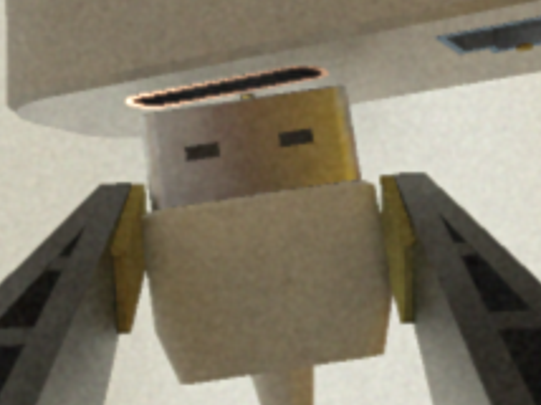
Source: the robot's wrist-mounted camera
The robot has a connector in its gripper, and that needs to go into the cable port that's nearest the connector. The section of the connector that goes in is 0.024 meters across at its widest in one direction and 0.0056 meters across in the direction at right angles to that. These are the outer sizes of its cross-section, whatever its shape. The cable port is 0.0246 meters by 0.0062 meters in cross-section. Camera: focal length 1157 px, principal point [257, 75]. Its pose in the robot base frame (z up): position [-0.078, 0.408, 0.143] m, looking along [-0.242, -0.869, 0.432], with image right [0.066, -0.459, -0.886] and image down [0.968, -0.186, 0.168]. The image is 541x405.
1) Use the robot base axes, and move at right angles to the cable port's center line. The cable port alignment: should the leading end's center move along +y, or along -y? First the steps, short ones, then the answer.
Move right ≈ -2.1 mm, along [0.00, -0.47, -0.88]
Move farther from the camera ≈ 4.3 mm, along [0.00, -0.88, 0.47]
y: -2.1 × -0.47 + 4.3 × -0.88 = -2.8 mm
=> -y
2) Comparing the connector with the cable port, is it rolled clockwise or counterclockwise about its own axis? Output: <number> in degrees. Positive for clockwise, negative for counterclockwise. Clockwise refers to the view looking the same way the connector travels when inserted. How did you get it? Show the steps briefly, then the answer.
Across its leading end, its midline runs from [139, 117] to [346, 87]
Matched to the cable port, that would run from [155, 122] to [338, 80]
So it's rolled about 26° clockwise
=> 26
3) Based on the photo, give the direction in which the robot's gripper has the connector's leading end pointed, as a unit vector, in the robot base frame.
[-0.99, 0.09, 0.04]
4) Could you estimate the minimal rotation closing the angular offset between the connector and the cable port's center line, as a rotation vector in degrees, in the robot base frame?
[0, -2, 5]
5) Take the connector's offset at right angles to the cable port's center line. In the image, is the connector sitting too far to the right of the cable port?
Yes
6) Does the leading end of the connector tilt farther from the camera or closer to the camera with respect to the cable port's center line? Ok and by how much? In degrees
closer, 4°
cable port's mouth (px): [224, 87]
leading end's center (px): [243, 102]
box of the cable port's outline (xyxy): [132, 67, 320, 105]
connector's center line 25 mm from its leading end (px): [275, 322]
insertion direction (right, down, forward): [-0.07, -0.97, 0.24]
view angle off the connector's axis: 81°
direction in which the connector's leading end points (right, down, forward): [-0.15, -0.97, 0.18]
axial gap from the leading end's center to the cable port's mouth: 2.9 mm
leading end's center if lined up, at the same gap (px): [225, 111]
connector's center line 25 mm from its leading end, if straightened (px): [257, 324]
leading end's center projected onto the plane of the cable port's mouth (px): [241, 77]
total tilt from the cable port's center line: 6°
